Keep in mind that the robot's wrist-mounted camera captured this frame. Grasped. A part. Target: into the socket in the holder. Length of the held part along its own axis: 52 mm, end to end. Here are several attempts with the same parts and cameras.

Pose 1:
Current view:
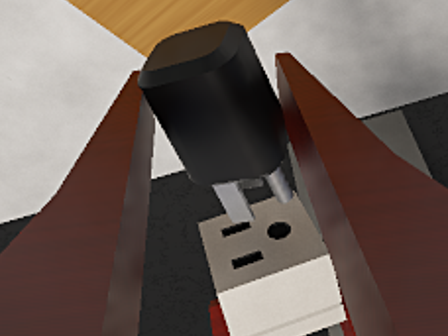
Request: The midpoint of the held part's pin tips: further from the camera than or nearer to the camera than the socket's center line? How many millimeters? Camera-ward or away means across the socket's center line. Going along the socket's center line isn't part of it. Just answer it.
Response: further, 2.7 mm
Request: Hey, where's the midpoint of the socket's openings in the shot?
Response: (259,237)
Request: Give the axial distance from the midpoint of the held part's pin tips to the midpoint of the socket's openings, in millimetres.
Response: 8.8 mm

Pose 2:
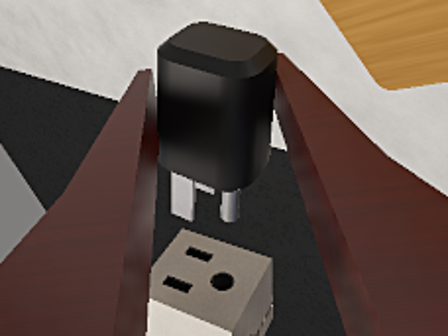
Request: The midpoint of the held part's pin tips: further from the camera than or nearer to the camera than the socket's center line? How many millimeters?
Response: further, 1.7 mm
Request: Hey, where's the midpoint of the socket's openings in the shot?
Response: (204,274)
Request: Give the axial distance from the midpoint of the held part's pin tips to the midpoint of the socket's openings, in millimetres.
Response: 20.8 mm

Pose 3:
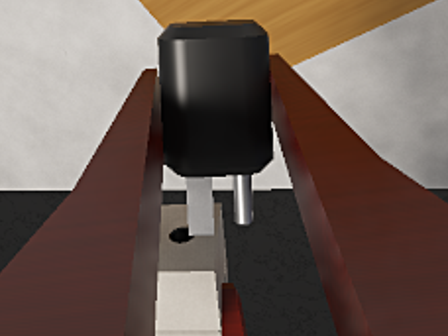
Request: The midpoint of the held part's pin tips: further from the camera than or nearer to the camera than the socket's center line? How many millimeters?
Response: nearer, 1.2 mm
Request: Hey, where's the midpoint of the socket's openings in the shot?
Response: (159,235)
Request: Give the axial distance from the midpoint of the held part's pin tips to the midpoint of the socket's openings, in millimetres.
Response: 2.0 mm

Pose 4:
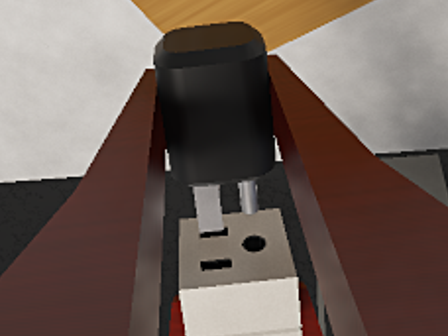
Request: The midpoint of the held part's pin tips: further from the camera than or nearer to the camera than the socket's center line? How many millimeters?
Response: 0.0 mm
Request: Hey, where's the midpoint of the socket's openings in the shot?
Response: (233,245)
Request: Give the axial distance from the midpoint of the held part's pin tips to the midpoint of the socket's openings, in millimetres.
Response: 10.9 mm

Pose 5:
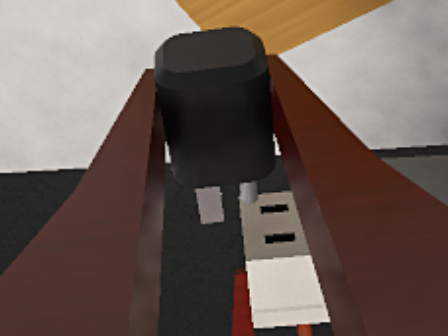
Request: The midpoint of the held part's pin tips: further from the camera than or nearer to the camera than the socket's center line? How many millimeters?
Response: further, 0.2 mm
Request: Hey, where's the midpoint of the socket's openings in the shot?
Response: (295,221)
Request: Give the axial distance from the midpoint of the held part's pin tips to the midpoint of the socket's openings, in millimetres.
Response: 8.0 mm

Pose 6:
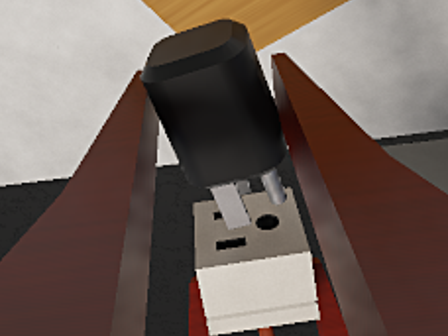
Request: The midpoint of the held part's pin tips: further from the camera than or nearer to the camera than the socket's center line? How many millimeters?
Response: nearer, 3.8 mm
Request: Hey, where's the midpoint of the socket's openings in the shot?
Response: (247,225)
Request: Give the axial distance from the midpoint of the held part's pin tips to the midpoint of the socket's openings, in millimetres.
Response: 9.0 mm

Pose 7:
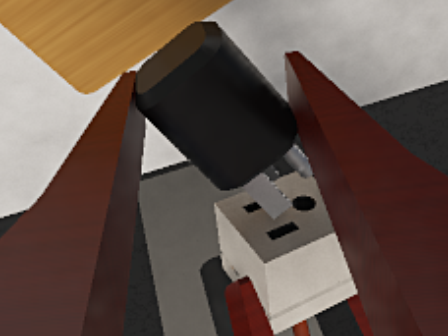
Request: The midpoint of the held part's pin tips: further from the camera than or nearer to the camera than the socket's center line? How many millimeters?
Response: further, 2.1 mm
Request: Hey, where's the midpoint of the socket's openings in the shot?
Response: (286,210)
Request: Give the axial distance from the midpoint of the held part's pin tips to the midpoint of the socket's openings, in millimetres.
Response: 6.7 mm
